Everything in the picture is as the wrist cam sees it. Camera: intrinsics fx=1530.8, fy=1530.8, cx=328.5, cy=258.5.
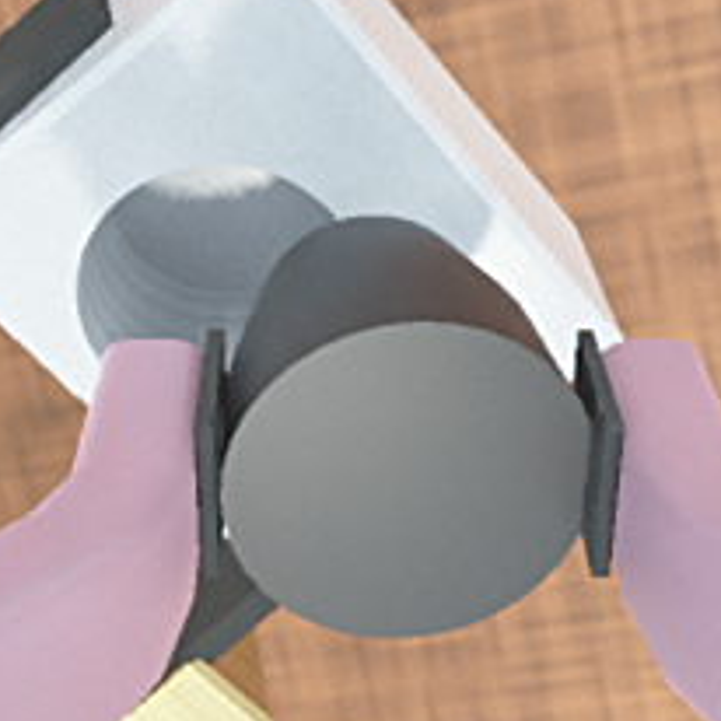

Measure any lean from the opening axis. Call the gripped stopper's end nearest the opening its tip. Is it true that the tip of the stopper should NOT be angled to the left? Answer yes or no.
yes
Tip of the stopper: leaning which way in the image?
Left
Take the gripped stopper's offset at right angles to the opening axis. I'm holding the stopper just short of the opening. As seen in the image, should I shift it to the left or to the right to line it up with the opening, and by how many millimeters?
To the left, 12.8 mm
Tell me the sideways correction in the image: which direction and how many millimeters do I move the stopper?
Left, 12.8 mm
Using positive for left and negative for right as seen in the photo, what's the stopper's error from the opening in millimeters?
-12.8 mm
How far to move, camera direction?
1.2 mm away from the camera.
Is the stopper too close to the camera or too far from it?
Too close
